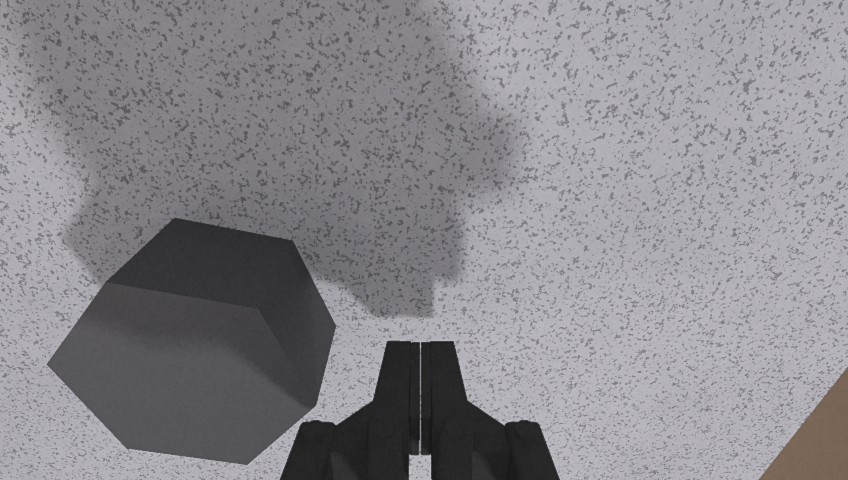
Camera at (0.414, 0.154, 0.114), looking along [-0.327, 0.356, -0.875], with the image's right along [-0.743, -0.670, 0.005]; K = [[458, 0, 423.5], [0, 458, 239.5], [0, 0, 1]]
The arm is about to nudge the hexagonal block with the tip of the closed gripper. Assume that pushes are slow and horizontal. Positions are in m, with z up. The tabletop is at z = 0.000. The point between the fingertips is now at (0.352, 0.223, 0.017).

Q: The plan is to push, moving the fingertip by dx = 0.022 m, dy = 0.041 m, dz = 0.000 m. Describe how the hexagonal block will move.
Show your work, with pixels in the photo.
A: The push goes from (420, 359) to (274, 400).
In the photo, it goes mostly left.
The center of mass is at (211, 342).
The push's line passes below the center of mass.
Pushing left, below the center of mass, turns it clockwise.
Answer: It slides, and turns clockwise by about 35° (seen from above).
